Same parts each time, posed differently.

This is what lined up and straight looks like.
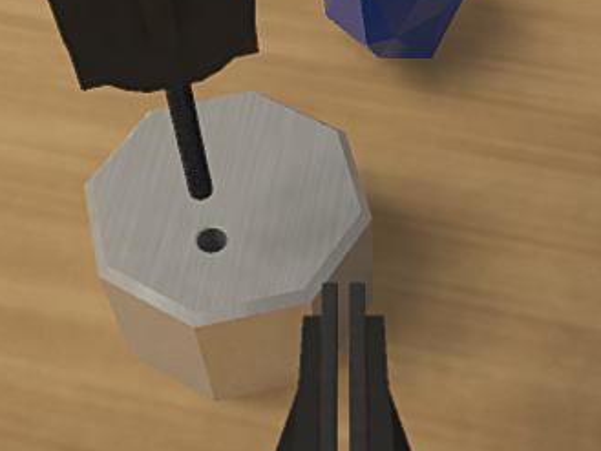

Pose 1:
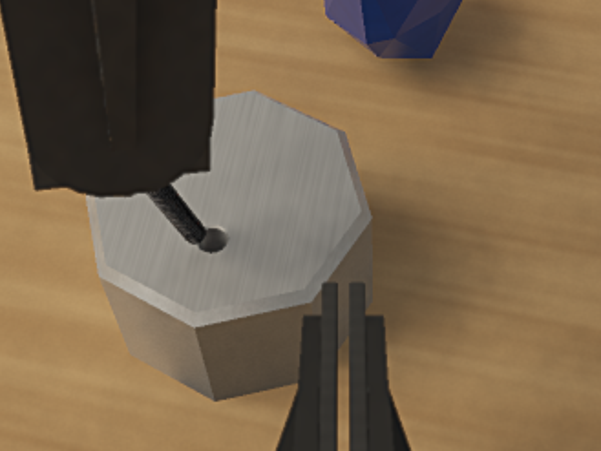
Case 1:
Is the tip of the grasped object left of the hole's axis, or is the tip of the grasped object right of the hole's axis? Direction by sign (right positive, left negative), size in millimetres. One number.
-2.5
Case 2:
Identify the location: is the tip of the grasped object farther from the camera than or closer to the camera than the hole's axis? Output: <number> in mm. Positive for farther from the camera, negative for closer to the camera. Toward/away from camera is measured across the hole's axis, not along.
-0.5
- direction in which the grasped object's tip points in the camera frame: [0.17, 0.24, 0.96]
